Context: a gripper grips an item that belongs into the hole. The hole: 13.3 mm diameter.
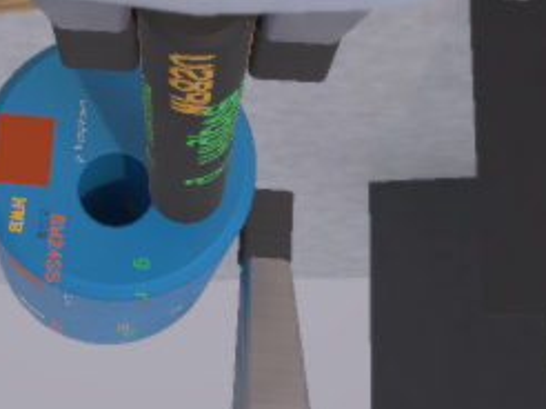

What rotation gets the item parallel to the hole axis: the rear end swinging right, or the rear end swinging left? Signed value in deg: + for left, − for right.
-4

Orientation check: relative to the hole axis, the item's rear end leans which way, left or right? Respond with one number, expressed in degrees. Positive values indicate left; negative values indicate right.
4

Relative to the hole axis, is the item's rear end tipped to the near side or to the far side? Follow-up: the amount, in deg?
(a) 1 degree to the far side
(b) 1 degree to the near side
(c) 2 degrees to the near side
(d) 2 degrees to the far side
c
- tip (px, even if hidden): [186, 188]
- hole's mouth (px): [116, 188]
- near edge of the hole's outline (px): [106, 224]
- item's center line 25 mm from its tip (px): [188, 149]
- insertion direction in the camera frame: [-0.06, 0.33, 0.94]
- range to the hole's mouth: 20.5 cm
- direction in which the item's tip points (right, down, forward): [0.01, 0.32, 0.95]

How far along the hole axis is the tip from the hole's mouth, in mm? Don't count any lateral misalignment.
Hard to tell from nearly end-on: roughly 0 to 13 mm. A look from the side would help.
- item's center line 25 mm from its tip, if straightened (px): [200, 147]
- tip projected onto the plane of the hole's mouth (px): [186, 189]
